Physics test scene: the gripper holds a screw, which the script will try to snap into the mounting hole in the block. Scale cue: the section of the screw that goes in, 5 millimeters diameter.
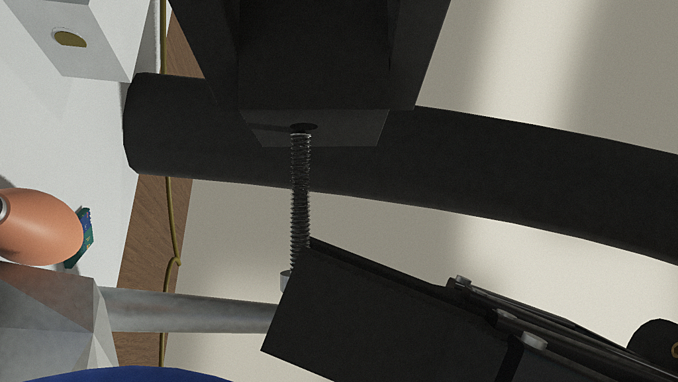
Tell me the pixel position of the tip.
(300, 133)
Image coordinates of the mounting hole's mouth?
(304, 126)
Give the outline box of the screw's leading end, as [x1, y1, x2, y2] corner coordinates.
[290, 132, 310, 134]
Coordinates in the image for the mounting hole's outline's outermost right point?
(318, 126)
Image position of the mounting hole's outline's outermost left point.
(289, 126)
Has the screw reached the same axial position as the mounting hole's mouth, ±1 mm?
Yes
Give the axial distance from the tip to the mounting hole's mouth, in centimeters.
0.1
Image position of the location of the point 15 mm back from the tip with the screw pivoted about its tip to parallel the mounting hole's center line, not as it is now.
(300, 196)
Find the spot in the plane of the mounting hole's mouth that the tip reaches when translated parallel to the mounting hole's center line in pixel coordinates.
(300, 131)
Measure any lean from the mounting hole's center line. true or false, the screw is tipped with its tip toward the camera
true
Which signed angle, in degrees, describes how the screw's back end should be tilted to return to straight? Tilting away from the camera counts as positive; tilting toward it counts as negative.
-10°
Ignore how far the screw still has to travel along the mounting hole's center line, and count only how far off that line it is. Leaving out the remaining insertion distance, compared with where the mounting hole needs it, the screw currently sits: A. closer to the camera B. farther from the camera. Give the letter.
B
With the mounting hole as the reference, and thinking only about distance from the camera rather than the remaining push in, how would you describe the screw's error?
Further from the camera than the target
